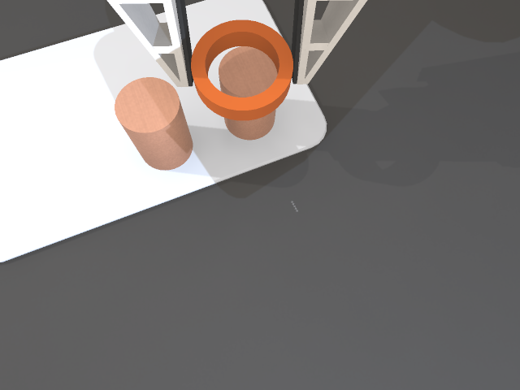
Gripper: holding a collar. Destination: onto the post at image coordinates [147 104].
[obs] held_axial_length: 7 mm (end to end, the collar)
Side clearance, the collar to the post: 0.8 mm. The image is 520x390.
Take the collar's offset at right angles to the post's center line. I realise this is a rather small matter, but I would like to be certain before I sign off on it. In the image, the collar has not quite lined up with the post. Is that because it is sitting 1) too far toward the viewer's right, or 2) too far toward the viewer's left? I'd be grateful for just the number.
1
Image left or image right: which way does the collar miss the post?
Image right
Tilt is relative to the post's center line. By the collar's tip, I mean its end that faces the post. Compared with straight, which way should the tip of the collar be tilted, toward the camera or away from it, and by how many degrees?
Toward the camera, 5°
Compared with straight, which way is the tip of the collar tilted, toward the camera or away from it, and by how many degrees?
Away from the camera, 5°
